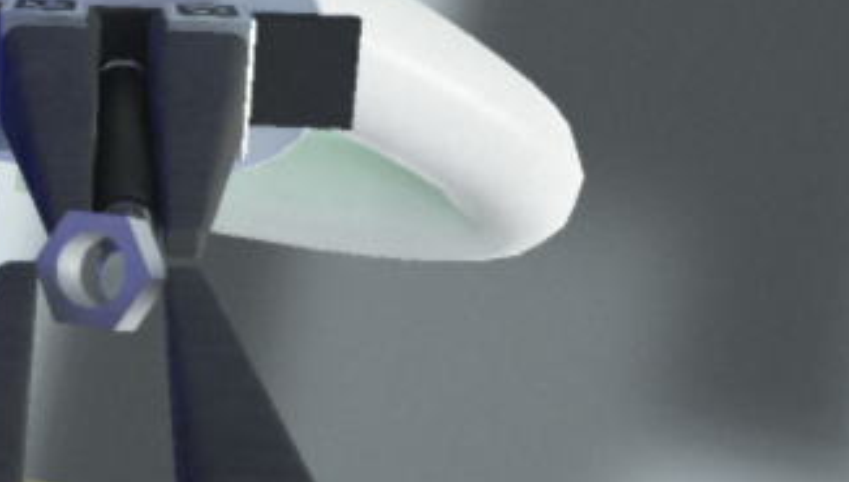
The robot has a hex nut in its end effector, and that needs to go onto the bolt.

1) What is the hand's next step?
Tilt the hex nut's tail end 21° to the right and 26° away from the viewer, pivoting on its leading end. Move the hex nut 1.8 mm to the right and 3.7 mm away from the viewer. Then slide it straight on.

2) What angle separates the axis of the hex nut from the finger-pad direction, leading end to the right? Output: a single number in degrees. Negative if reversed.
23
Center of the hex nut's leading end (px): (112, 272)
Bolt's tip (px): (127, 278)
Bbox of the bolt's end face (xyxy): [96, 250, 157, 306]
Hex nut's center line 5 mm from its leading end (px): (96, 270)
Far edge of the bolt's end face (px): (127, 307)
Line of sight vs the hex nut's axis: 21°
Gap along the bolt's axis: 6.5 mm
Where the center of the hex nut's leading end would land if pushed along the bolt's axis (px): (112, 251)
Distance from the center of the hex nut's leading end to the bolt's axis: 4.1 mm
